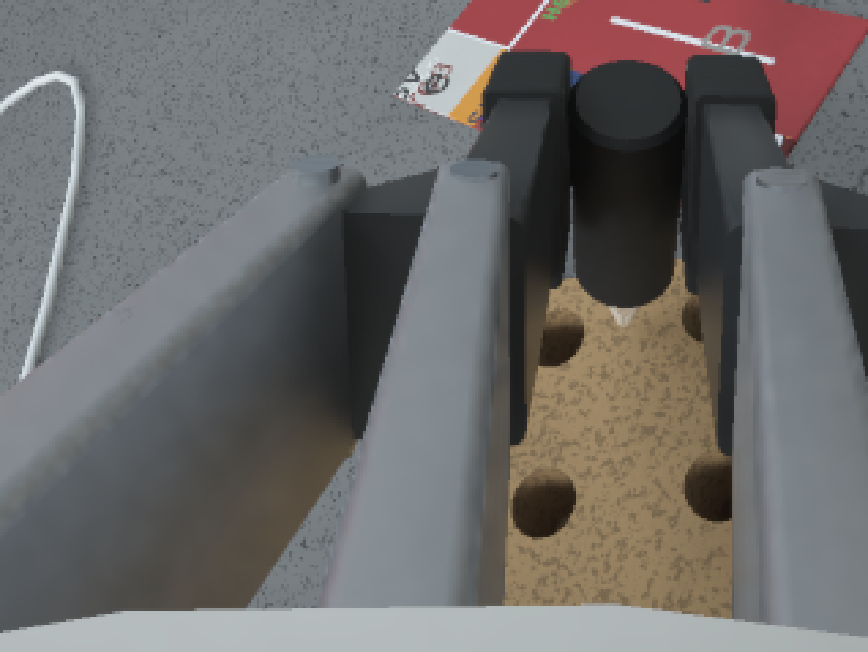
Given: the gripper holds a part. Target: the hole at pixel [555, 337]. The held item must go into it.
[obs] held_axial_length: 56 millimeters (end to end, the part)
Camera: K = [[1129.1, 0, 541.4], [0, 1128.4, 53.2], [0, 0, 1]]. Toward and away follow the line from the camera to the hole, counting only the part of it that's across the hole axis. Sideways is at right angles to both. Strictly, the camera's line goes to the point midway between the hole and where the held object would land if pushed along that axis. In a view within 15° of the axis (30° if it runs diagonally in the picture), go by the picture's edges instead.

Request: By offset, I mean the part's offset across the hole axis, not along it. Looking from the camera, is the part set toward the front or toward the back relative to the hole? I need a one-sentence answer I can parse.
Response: It is set toward the front.

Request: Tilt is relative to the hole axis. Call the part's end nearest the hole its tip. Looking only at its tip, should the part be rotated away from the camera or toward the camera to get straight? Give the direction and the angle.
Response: Toward the camera, 13°

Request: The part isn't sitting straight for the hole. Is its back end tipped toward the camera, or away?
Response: Toward

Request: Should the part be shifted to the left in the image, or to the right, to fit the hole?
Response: It should be shifted to the left.

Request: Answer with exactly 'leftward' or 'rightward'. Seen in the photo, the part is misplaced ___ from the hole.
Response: rightward

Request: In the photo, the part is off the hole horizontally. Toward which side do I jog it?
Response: The left side

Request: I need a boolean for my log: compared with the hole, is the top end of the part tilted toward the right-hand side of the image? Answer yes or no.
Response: yes

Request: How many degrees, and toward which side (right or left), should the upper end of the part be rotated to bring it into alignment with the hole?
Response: 17° to the left
